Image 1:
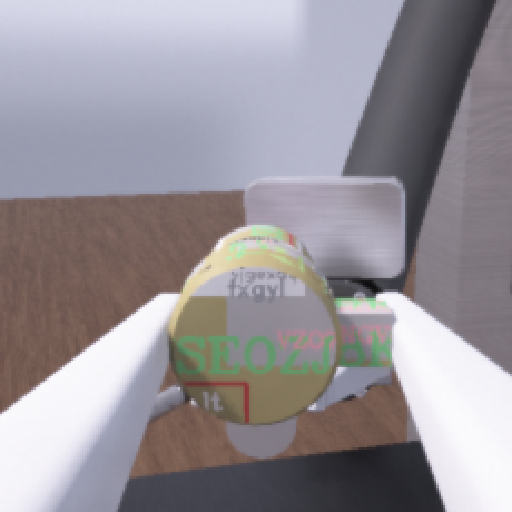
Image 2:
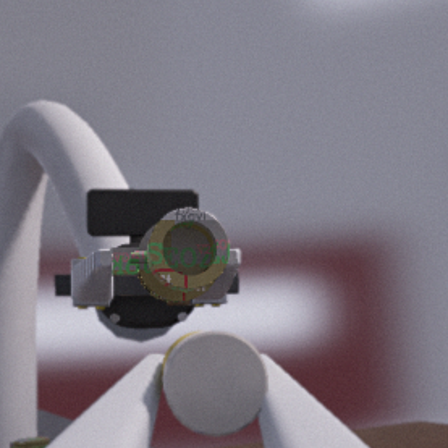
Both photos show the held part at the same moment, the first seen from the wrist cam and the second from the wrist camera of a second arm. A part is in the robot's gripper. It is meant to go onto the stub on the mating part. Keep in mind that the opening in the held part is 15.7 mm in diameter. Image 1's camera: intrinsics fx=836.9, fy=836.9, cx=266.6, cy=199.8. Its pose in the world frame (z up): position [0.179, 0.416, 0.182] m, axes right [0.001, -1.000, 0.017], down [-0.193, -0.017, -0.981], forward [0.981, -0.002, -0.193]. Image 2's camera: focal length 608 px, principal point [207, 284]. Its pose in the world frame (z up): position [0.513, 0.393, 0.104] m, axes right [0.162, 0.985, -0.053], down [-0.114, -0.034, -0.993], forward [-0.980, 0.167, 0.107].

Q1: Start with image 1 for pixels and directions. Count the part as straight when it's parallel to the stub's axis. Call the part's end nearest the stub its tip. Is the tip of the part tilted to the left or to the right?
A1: The tip is tilted to the left.
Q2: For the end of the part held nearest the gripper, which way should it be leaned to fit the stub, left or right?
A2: left
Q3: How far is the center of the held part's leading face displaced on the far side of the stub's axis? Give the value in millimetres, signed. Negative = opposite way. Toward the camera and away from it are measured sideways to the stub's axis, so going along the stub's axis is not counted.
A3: -32.4
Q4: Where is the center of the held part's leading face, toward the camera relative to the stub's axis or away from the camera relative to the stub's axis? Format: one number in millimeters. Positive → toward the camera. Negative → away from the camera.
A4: 32.4
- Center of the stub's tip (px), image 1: [260, 424]
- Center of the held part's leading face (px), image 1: [260, 279]
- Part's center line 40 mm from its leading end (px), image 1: [254, 341]
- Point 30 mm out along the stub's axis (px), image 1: [249, 493]
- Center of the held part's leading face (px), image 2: [189, 248]
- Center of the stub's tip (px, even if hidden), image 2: [194, 366]
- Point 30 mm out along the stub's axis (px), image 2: [186, 360]
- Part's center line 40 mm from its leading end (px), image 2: [175, 263]
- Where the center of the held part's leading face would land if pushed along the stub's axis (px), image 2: [190, 246]
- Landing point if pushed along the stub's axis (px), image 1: [261, 275]
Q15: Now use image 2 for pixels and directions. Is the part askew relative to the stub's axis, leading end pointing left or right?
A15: Right
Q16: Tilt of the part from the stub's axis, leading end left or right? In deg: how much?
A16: Right, 3°
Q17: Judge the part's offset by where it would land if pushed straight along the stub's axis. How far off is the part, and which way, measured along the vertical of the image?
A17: 33.0 mm toward the top
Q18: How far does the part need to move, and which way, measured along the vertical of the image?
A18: 33.0 mm toward the bottom
